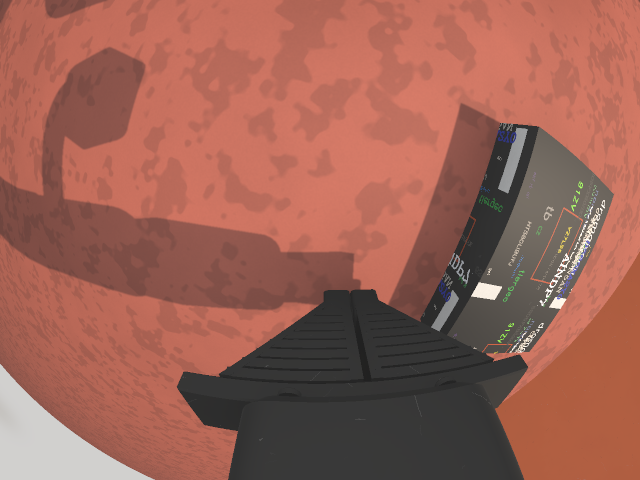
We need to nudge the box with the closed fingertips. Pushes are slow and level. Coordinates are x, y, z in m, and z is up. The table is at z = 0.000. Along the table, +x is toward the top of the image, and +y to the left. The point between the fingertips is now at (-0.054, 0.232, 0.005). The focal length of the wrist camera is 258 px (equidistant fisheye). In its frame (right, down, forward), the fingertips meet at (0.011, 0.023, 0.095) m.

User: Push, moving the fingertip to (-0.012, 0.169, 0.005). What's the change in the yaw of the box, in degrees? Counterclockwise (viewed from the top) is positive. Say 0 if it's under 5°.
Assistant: -21

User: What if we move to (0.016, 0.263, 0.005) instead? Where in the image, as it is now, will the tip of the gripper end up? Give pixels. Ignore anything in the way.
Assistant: (249, 101)
